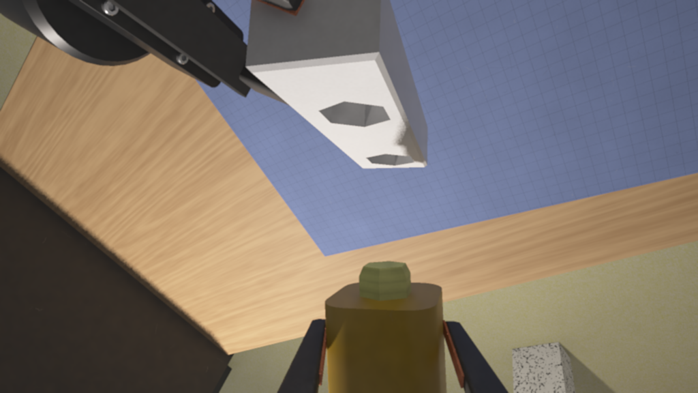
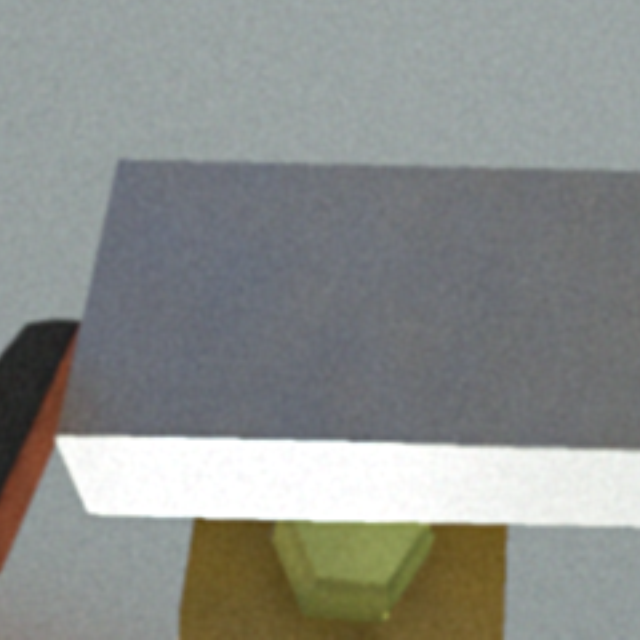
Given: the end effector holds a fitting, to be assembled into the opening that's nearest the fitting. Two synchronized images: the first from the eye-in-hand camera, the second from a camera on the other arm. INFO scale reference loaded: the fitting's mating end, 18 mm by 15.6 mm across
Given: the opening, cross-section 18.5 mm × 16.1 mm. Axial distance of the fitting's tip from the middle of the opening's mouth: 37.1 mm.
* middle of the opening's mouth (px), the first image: [390, 160]
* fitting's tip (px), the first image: [384, 264]
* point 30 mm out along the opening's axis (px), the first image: [387, 243]
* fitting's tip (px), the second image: [358, 519]
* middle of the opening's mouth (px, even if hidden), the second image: [264, 365]
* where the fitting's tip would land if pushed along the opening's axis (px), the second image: [336, 363]
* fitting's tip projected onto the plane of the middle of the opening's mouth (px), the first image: [387, 155]
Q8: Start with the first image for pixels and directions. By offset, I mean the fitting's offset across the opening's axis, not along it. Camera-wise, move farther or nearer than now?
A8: Farther
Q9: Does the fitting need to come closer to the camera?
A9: No.
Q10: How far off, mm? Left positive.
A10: 0.9 mm
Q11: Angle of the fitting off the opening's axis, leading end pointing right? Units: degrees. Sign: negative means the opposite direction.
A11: -4
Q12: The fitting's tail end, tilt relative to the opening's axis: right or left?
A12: right
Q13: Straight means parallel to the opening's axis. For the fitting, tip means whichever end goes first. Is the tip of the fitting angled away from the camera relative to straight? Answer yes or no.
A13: no
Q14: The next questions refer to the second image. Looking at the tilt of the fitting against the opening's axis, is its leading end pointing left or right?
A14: right
